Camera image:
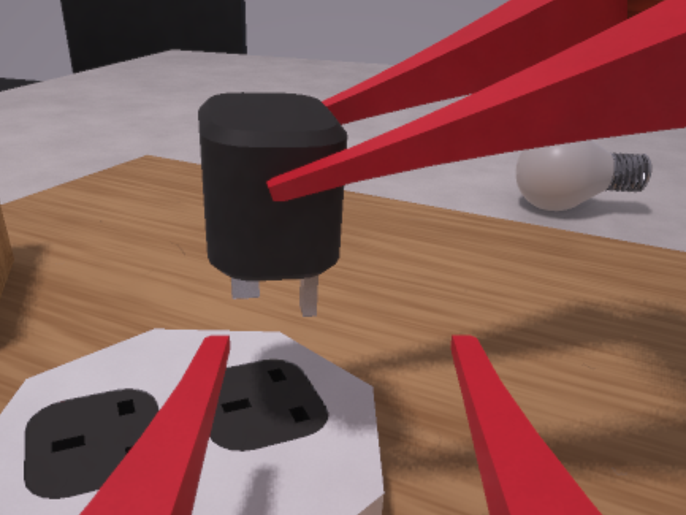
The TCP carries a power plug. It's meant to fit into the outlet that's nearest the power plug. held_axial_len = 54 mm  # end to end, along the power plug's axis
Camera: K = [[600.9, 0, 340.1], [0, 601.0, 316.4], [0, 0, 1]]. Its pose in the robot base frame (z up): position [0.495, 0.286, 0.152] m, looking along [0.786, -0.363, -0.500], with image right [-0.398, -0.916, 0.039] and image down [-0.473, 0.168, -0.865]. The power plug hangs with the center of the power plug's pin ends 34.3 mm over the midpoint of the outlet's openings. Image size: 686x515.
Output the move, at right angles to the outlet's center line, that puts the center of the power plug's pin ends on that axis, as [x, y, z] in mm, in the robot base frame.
[-5.5, 6.1, 0.0]

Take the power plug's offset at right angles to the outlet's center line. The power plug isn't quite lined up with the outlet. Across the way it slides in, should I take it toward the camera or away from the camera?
toward

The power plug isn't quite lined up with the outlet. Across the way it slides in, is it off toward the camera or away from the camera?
away

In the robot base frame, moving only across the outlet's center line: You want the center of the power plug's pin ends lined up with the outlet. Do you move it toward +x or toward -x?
-x

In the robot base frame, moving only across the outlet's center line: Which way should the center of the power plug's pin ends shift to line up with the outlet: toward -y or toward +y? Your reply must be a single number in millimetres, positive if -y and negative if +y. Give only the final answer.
-6

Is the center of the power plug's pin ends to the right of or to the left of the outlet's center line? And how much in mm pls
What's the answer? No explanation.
Right, 4 mm

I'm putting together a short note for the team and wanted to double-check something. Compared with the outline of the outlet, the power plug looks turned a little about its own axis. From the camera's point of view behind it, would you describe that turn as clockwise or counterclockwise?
Clockwise

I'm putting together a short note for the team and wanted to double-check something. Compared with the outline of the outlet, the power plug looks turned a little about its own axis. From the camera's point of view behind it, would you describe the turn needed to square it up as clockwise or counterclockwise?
Counterclockwise

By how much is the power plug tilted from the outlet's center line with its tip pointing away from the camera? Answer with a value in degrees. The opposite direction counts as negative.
2.6

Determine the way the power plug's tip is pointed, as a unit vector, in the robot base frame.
[0.05, 0.00, -1.00]

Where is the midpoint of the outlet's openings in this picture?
(259, 400)

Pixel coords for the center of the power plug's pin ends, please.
(270, 294)

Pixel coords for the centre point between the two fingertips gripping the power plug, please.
(259, 163)

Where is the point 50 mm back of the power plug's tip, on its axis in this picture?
(270, 126)

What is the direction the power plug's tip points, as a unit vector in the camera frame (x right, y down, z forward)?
[-0.06, 0.84, 0.54]

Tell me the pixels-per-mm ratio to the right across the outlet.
3.2

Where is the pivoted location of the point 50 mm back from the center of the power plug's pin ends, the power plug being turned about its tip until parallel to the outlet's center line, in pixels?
(266, 124)

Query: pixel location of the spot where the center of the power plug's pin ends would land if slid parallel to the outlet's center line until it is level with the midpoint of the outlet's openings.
(272, 386)

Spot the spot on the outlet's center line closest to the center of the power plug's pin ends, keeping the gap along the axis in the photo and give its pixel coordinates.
(256, 306)
